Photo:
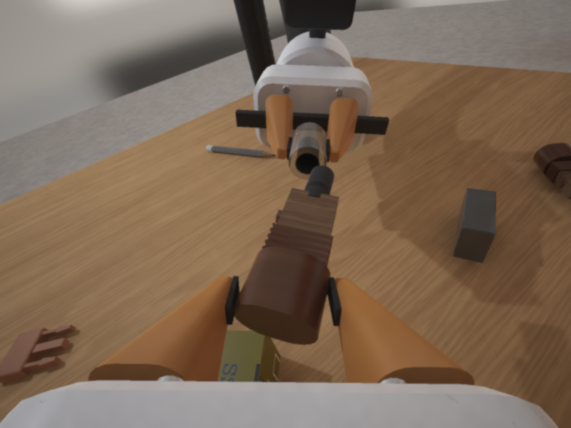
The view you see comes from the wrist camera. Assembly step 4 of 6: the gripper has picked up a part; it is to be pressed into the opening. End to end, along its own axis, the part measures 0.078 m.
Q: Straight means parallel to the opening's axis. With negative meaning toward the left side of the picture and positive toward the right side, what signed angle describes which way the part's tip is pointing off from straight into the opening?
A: +11°

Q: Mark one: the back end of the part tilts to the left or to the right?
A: left

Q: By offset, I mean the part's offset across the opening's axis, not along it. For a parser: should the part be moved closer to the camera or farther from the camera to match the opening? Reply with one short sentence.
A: It should be moved farther from the camera.

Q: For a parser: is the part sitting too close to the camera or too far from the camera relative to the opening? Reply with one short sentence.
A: It is too close to the camera.

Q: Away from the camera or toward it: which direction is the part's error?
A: Toward the camera.

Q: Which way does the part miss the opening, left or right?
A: right

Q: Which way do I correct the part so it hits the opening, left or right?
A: left

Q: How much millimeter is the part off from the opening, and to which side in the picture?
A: 8 mm to the right

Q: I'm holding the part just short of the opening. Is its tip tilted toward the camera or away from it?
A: Toward the camera.

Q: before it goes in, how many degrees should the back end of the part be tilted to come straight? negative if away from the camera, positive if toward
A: +4°
